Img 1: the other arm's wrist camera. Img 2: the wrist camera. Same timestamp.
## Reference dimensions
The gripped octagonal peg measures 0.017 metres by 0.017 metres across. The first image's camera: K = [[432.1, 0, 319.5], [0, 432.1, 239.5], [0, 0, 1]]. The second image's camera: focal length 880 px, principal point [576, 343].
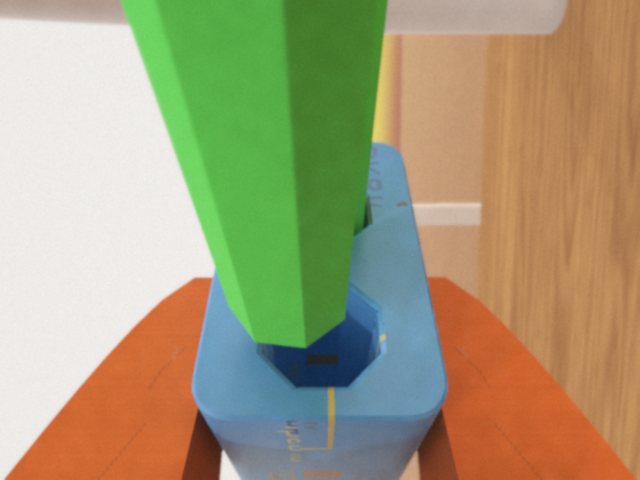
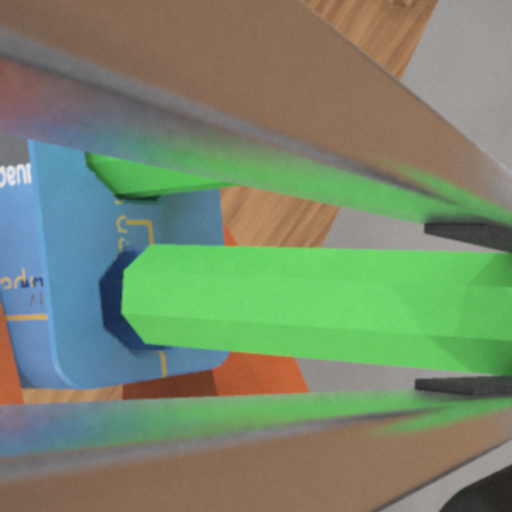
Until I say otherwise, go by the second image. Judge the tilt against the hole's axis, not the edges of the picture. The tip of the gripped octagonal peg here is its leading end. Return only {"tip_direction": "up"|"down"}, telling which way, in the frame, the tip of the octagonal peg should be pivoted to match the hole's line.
{"tip_direction": "down"}
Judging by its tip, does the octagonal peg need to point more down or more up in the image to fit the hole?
down
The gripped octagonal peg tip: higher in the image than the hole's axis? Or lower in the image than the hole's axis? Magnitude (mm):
0.9 mm higher
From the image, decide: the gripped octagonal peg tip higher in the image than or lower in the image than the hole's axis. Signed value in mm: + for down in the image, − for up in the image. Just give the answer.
-0.9
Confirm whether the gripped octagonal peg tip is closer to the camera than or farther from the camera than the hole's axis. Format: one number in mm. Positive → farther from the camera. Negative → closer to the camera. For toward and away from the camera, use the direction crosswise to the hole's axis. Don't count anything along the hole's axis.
-4.7
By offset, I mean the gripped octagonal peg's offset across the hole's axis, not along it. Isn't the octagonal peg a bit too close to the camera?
Yes
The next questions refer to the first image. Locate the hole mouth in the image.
[321, 328]
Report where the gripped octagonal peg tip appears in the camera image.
[290, 294]
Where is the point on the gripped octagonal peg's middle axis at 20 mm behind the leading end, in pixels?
[281, 206]
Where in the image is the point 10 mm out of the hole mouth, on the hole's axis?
[321, 294]
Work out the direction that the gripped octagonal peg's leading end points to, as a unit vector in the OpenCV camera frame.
[0.00, 0.60, 0.80]
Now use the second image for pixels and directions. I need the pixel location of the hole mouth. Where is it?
[150, 300]
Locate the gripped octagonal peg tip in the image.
[162, 295]
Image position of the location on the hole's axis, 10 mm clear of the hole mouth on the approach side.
[190, 298]
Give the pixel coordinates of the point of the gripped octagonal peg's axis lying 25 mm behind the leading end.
[271, 301]
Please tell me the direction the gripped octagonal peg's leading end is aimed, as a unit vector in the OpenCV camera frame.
[-0.91, -0.06, 0.41]
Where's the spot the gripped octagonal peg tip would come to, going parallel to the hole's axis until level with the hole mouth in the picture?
[128, 296]
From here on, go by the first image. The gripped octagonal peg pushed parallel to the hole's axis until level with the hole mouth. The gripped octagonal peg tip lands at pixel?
[293, 323]
